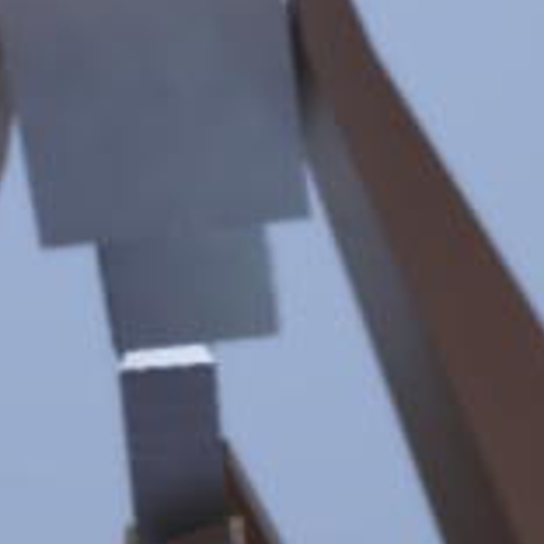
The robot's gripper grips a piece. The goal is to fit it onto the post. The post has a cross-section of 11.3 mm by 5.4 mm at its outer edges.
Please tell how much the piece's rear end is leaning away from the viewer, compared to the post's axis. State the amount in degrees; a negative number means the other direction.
1.0

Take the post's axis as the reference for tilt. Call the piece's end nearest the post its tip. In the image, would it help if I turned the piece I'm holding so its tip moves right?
No

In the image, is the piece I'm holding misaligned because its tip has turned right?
Yes

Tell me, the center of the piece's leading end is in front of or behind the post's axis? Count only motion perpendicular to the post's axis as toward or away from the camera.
in front

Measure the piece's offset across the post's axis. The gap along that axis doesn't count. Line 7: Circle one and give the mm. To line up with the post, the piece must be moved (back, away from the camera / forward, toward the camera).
Back, away from the camera, 9.8 mm

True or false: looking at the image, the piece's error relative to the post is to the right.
True

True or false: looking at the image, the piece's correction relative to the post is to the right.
False
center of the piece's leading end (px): (196, 309)
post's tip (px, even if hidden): (165, 339)
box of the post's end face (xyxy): [128, 329, 202, 350]
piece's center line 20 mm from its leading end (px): (172, 151)
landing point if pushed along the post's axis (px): (204, 396)
